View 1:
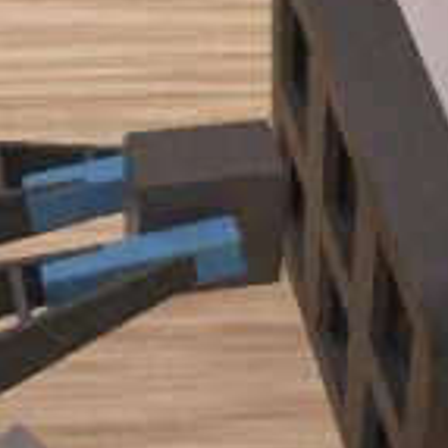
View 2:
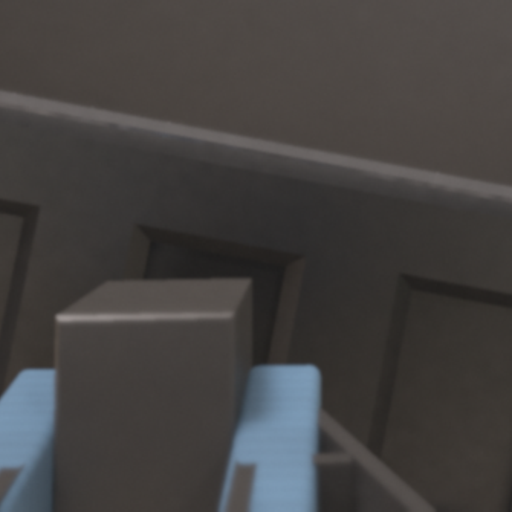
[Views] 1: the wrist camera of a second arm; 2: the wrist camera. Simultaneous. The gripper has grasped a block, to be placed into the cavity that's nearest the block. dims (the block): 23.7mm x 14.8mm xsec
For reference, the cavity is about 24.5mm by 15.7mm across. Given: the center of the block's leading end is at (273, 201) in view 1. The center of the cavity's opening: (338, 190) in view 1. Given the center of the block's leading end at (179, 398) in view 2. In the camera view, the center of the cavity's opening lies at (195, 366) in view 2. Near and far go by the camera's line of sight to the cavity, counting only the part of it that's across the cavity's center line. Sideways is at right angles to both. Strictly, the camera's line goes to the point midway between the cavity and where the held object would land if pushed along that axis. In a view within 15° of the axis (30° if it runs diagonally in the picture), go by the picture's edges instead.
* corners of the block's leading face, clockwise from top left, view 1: (266, 118), (288, 171), (280, 283), (260, 228)
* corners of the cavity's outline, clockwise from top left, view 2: (147, 244), (285, 270), (243, 489), (104, 464)
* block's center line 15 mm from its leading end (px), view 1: (186, 210)
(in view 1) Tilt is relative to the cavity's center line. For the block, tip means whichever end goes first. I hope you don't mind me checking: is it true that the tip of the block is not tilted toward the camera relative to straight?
Yes
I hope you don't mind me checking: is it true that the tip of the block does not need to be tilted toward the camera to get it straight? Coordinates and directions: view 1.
No
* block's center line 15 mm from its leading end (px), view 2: (159, 435)
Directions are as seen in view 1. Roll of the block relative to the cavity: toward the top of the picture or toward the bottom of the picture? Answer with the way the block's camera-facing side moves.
up
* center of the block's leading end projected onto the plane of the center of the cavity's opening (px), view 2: (192, 366)
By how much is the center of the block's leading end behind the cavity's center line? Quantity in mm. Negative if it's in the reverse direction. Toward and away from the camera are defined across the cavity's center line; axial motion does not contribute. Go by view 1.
0.3
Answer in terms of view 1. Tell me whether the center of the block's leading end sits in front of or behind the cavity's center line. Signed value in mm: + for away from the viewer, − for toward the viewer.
0.3
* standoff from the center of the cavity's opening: 11.3 mm
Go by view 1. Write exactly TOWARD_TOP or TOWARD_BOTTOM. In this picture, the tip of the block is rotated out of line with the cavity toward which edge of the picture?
TOWARD_BOTTOM
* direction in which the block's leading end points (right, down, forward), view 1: [0.98, -0.09, 0.19]
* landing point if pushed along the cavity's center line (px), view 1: (338, 189)
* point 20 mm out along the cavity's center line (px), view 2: (172, 428)
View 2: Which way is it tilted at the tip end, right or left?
right
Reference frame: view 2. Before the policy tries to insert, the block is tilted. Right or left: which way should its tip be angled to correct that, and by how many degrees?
Left, 2.0 degrees
